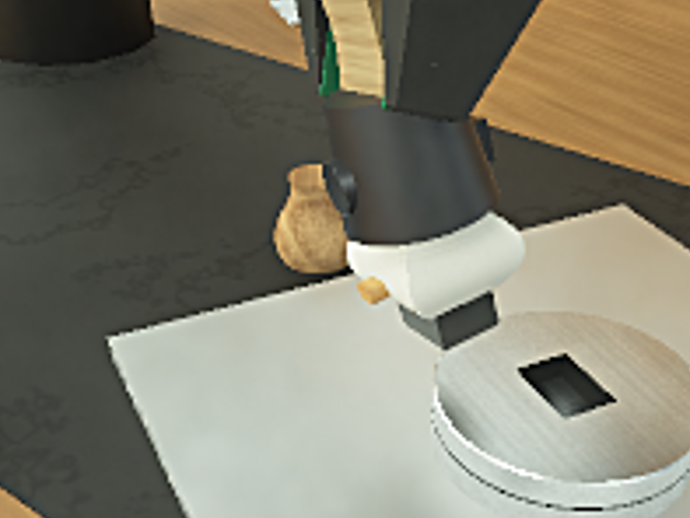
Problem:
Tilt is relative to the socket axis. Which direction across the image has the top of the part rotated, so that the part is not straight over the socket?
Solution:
Left

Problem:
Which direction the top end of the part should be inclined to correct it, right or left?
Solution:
It should be inclined to the right.

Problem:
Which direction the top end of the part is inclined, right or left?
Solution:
It is inclined to the left.

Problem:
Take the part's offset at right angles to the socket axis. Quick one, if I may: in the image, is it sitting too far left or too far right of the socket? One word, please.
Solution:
left

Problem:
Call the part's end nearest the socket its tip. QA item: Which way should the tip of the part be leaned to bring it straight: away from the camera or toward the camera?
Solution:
The tip should be leaned 6.3° away from the camera.
